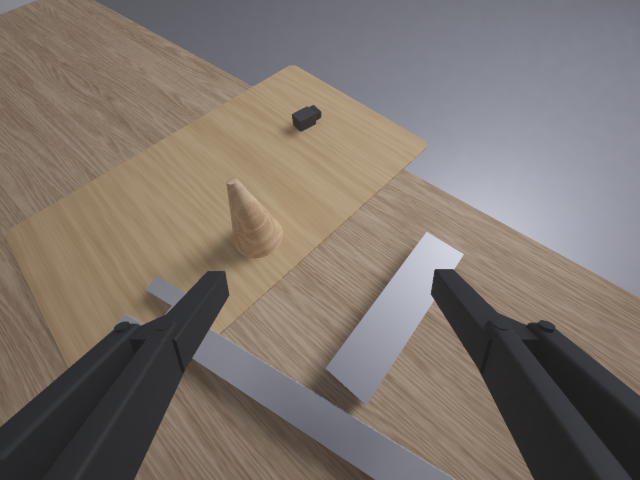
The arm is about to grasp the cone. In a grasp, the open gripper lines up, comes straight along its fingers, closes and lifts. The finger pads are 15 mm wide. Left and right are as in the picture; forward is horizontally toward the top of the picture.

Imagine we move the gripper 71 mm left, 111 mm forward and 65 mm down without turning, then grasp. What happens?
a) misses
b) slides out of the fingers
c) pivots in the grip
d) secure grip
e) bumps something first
d
